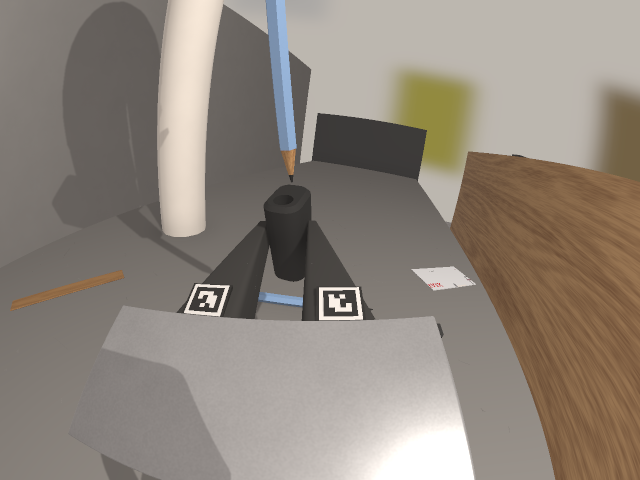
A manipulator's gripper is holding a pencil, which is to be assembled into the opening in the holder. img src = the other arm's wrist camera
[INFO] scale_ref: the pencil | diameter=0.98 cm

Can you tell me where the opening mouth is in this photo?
x=283, y=199
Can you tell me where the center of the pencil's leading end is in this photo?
x=291, y=182
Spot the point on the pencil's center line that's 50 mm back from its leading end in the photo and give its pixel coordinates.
x=282, y=92
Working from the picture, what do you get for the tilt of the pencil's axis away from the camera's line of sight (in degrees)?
65°
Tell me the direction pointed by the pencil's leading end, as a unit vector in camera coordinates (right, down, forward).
[0.05, 0.78, 0.62]
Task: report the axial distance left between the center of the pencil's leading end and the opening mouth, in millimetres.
1.9 mm
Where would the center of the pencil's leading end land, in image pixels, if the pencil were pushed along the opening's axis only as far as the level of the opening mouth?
x=292, y=185
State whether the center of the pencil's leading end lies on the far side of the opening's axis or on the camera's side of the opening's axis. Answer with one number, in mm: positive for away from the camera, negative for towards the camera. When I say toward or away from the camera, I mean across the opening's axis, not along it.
15.6
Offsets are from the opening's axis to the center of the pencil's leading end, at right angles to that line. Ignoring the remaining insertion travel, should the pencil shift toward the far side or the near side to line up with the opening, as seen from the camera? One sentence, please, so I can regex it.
It should shift toward the near side.
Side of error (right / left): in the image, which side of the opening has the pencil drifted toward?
Right
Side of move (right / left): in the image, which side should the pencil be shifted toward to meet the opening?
Left
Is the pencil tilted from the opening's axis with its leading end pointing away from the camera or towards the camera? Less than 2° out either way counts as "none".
none
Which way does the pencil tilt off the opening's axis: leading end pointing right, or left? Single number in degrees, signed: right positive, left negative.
2
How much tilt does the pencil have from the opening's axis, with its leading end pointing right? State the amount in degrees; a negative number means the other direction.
2
